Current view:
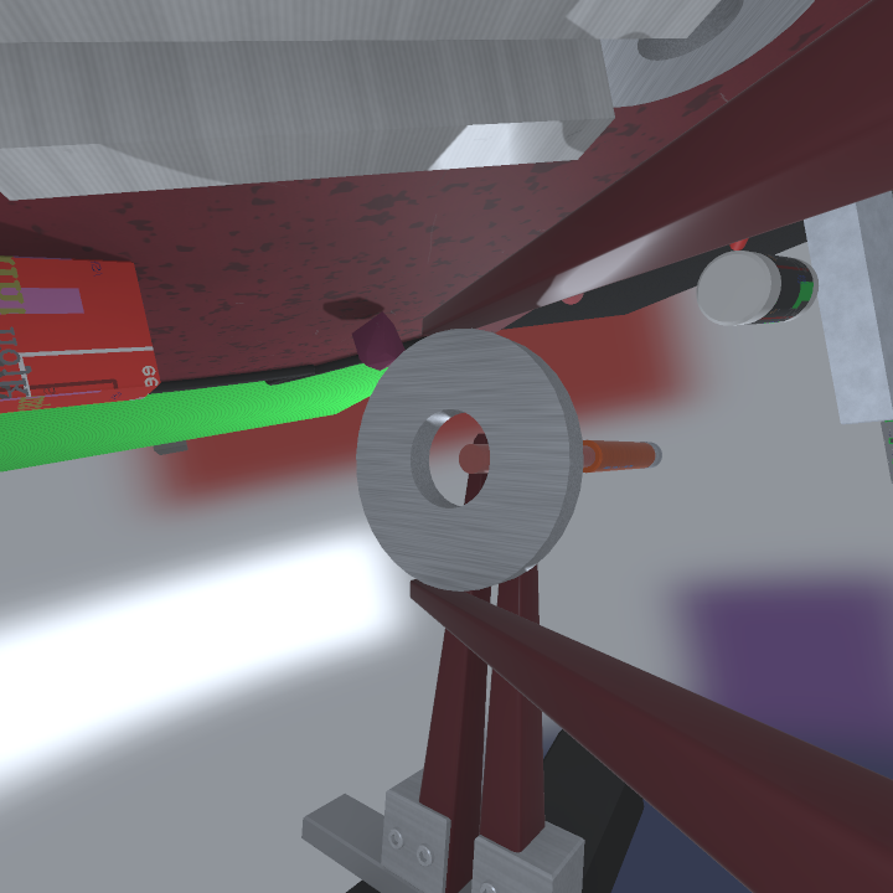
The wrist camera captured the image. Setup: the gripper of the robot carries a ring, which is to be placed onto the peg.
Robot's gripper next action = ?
Tilt the ring's back end 2.2 deg toward the bottom of the picture, pivoting on its leading end. Then push it straight on.
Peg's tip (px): x=470, y=458
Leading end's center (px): x=466, y=459
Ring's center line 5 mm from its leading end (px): x=450, y=458
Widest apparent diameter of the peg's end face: 30 px
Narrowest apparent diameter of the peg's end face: 25 px
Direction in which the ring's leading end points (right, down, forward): [0.59, 0.04, 0.81]
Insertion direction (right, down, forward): [0.59, 0.00, 0.81]
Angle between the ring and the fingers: 65.0 deg
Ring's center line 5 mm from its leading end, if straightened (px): x=450, y=459
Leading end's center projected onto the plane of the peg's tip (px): x=487, y=459
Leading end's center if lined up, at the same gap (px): x=448, y=459
